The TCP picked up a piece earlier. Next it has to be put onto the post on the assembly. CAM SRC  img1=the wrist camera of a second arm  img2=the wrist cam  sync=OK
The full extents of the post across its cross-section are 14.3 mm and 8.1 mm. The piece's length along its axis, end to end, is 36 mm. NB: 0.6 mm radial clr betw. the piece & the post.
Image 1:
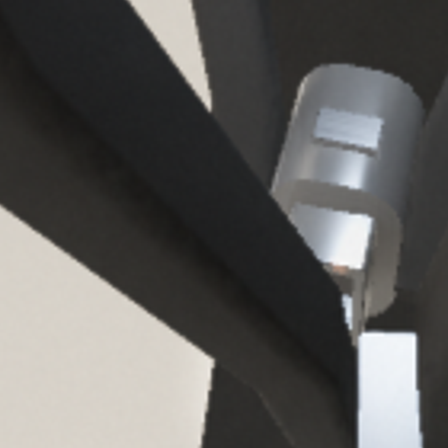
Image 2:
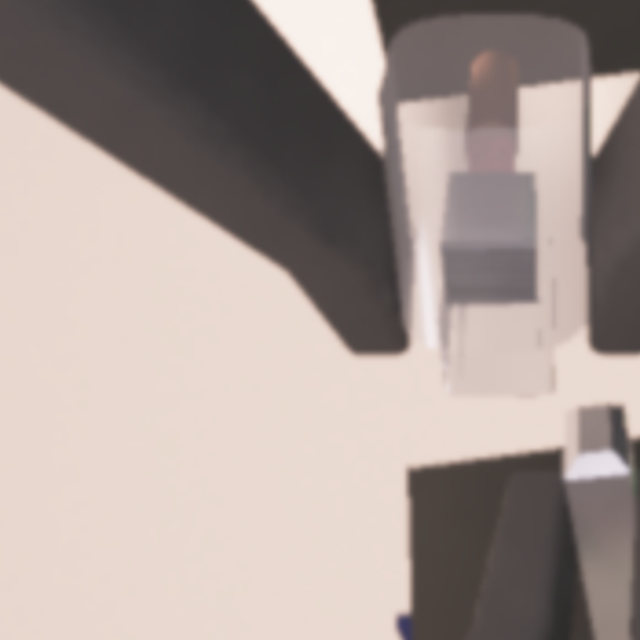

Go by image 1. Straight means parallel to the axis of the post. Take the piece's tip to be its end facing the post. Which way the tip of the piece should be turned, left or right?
It should be turned to the right.

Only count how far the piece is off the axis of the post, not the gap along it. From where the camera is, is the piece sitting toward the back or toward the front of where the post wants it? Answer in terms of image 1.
back

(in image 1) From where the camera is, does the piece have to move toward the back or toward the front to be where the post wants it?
front

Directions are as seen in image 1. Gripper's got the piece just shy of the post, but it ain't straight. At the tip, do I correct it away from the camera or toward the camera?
Toward

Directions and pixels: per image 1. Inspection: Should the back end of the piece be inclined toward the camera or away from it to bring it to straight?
The back end should be inclined 4° away from the camera.

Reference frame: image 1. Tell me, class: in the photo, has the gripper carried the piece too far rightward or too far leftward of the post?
It has carried it too far leftward.

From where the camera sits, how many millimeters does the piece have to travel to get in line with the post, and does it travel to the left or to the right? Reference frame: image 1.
10.0 mm, to the right

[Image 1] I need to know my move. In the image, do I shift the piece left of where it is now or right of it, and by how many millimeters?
Right of it, 10.0 mm
